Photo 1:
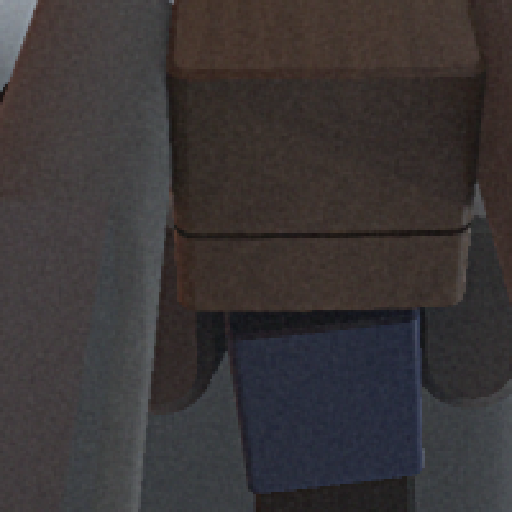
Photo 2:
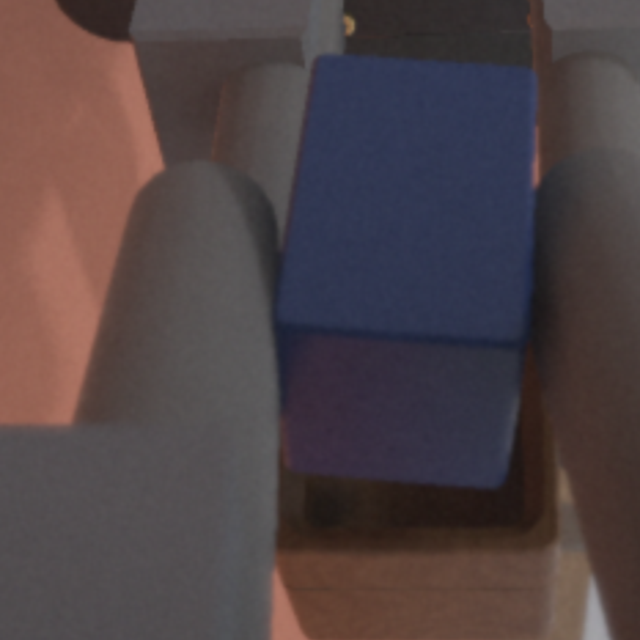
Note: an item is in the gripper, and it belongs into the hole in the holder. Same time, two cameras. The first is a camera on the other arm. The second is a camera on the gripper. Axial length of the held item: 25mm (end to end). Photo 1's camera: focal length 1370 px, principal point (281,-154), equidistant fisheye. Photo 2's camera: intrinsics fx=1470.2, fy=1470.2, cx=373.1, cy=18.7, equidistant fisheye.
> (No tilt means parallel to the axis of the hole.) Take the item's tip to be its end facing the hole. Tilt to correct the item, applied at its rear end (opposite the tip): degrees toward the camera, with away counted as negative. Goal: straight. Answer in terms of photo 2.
2.0°
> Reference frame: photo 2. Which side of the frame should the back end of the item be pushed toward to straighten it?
Left
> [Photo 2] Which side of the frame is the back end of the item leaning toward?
Right
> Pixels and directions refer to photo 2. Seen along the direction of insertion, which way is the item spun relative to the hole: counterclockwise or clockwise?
It's spun clockwise.
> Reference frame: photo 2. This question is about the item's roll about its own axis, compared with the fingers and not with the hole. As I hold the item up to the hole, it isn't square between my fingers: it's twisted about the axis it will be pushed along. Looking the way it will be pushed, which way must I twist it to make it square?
Counterclockwise
